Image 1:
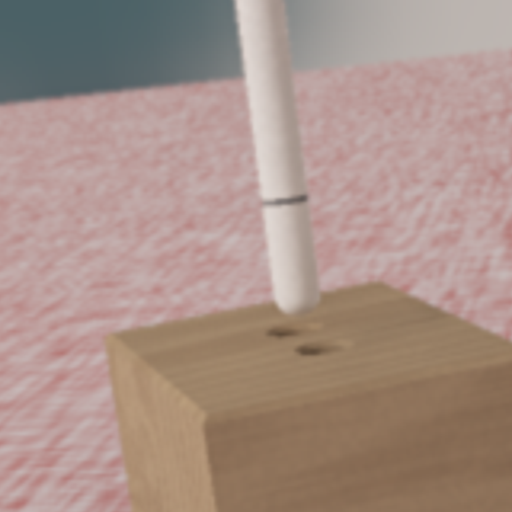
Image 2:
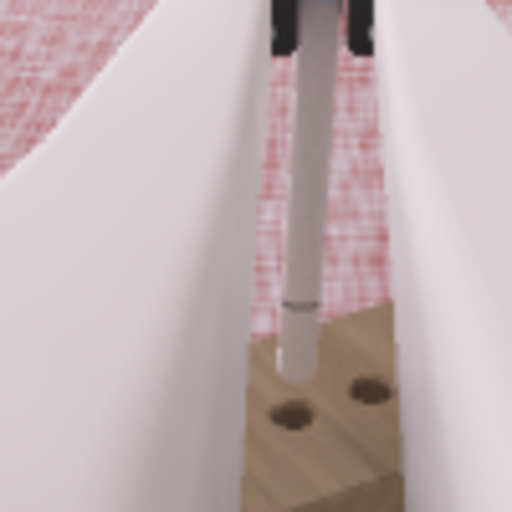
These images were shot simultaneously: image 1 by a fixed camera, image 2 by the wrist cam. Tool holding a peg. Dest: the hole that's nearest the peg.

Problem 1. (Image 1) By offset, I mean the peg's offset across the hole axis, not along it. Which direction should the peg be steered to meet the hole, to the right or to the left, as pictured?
It should be steered to the right.
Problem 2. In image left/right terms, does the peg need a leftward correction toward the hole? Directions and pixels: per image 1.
No
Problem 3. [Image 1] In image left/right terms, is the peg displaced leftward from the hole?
Yes
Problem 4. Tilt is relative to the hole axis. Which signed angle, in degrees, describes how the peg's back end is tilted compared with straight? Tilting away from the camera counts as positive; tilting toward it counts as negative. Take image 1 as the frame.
+3°
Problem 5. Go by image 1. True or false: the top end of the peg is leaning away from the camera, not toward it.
True
